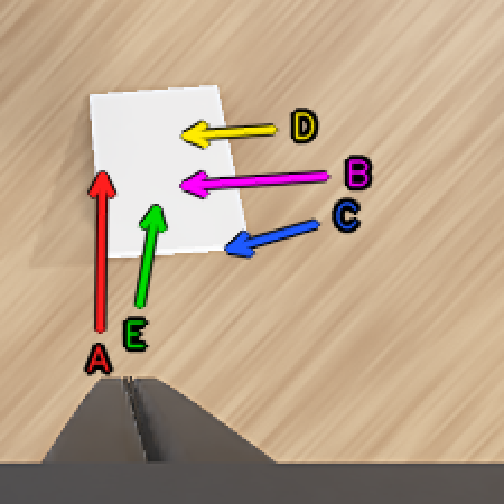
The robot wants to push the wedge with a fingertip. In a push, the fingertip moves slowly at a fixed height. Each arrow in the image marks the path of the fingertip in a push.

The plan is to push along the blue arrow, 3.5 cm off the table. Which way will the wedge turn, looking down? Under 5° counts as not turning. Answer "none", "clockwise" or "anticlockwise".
clockwise
